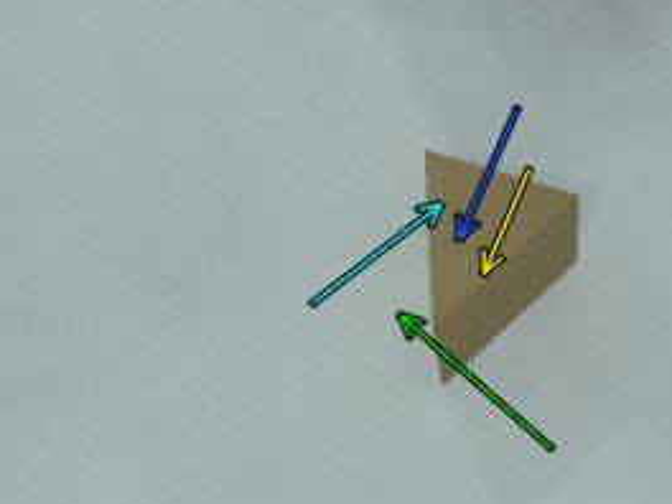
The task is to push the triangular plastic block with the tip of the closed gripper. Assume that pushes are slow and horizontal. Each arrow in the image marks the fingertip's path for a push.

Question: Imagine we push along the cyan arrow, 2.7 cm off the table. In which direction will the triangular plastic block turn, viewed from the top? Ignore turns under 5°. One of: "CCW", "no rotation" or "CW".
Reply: CW
